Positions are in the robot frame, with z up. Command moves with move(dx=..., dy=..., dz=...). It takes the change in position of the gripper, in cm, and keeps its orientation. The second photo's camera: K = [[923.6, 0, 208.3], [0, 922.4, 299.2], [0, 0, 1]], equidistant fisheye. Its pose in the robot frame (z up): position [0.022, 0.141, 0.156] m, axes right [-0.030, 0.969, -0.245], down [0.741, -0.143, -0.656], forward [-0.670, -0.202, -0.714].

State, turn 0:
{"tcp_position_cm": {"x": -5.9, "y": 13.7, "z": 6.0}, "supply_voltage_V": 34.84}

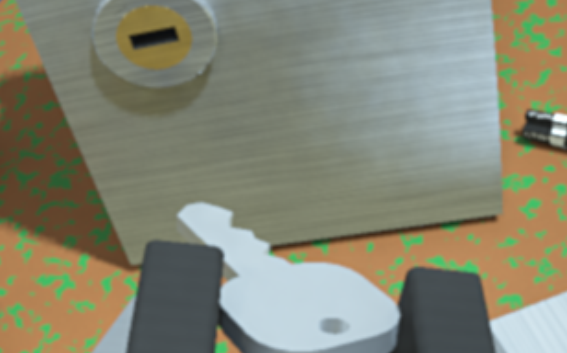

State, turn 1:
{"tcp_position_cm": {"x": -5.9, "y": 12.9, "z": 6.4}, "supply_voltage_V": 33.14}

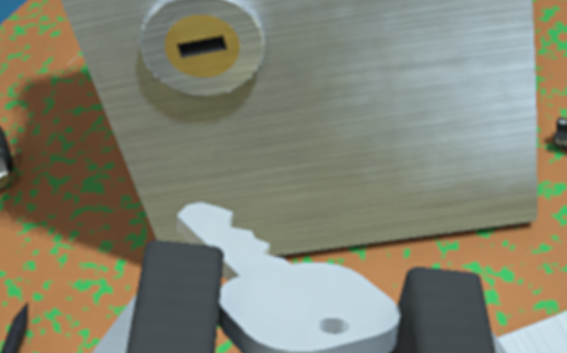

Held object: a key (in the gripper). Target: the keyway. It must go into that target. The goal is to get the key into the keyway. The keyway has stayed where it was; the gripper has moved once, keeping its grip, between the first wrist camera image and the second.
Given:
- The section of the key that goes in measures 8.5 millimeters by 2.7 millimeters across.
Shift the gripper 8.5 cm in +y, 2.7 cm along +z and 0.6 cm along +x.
move(dx=0.6, dy=8.5, dz=2.7)

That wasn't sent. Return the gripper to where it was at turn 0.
move(dx=0.0, dy=0.8, dz=-0.4)

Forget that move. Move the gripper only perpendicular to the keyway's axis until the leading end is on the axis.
move(dx=0.0, dy=0.0, dz=0.5)
